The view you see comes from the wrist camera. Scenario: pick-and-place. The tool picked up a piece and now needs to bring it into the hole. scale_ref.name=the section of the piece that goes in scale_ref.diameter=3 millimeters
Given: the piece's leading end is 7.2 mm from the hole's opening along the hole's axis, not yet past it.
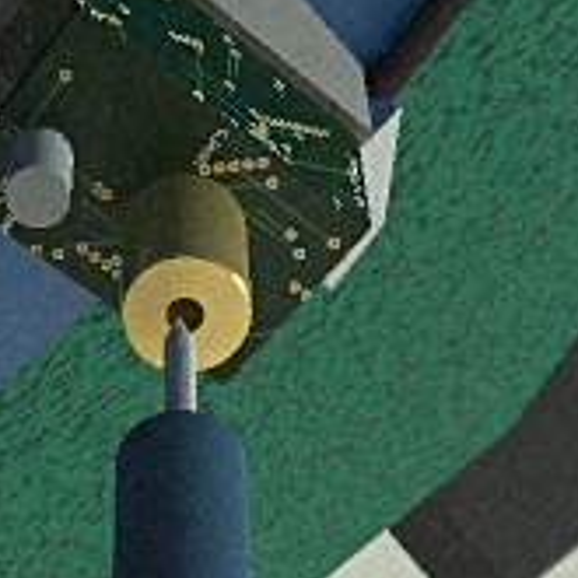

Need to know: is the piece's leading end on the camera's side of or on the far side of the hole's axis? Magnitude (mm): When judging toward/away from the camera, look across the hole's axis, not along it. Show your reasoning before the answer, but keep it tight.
Tip at (178, 319), hole at (185, 315)
Gap along the axis ≈ 7.2 mm
Pushed straight in, it lands at (178, 280)
Its miss has a component of 35.1 px towards the camera
Scale that way ≈ 9.37 px/mm
Offset = 35.1 / 9.37 = 3.7 mm
Answer: 3.7 mm to the camera's side
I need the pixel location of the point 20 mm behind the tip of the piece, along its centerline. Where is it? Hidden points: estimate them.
(180, 439)
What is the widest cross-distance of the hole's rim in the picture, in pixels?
39
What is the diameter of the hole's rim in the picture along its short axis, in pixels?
35
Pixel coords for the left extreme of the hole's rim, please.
(165, 315)
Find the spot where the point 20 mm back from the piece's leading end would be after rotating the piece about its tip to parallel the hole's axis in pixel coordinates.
(180, 439)
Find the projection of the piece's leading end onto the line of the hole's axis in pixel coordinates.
(185, 354)
